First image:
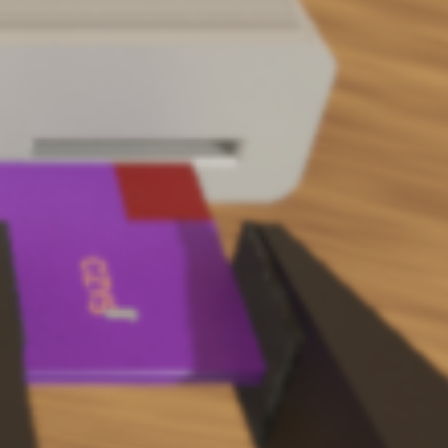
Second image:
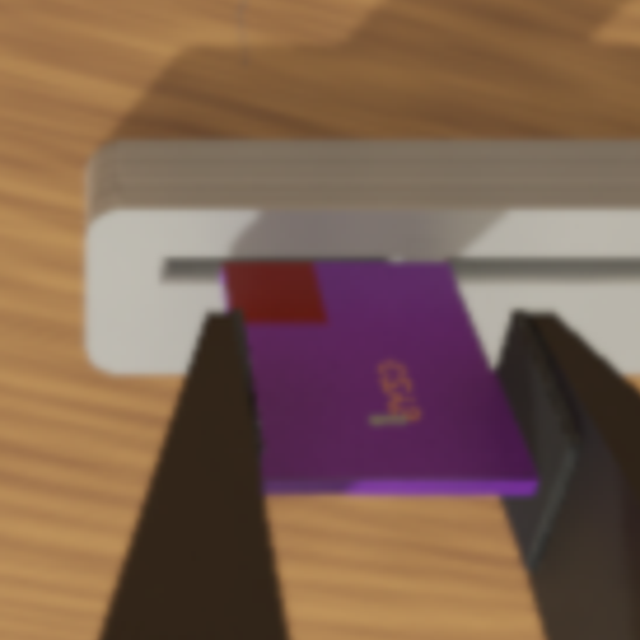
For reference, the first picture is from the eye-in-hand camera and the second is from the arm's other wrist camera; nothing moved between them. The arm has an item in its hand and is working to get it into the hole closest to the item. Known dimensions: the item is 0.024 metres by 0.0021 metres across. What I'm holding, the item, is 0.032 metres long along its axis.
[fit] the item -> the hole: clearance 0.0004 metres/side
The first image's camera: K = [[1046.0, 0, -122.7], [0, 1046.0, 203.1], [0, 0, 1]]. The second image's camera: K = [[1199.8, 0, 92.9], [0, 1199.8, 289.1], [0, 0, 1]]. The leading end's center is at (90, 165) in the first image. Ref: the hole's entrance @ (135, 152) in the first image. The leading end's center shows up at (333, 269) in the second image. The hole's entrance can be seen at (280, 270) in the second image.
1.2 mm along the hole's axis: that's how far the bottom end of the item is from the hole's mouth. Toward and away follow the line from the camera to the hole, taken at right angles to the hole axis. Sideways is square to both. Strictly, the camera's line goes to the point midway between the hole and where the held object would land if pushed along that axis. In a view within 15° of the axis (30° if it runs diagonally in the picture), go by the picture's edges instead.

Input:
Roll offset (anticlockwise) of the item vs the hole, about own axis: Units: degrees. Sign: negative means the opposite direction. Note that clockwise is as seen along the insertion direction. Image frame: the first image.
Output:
0

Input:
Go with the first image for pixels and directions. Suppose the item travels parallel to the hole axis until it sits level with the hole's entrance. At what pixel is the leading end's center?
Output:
(88, 159)

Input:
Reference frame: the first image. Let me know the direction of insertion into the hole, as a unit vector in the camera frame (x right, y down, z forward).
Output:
[0.00, -0.65, 0.76]

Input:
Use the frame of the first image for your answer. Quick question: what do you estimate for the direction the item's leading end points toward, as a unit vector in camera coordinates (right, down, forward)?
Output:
[0.00, -0.67, 0.74]

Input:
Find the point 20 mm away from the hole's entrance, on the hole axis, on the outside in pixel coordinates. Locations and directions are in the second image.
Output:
(306, 399)

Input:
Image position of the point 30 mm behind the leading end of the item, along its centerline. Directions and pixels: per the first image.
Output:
(136, 362)

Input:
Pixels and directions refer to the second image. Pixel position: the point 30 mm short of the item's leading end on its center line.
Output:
(390, 472)

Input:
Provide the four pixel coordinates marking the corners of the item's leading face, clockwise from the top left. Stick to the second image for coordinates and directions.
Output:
(220, 261), (449, 261), (445, 277), (219, 277)

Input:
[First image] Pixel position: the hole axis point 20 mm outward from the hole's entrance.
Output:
(170, 268)

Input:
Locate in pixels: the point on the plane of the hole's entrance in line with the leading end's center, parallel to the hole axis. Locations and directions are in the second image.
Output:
(332, 262)

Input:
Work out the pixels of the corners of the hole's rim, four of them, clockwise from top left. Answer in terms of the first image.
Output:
(32, 142), (240, 142), (235, 161), (30, 161)

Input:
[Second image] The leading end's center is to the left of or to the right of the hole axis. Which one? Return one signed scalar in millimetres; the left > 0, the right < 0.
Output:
-5
